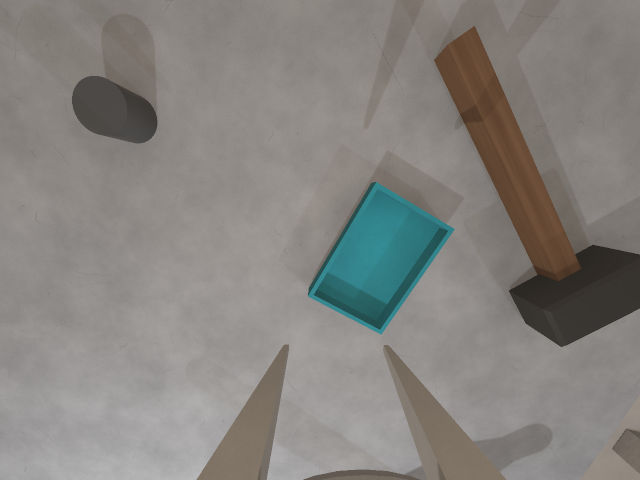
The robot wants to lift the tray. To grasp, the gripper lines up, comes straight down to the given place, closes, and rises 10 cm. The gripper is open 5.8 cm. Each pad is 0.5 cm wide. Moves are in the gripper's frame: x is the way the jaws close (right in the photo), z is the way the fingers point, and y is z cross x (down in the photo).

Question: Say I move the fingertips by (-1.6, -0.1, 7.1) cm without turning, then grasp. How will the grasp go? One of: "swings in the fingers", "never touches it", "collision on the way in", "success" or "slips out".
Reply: never touches it
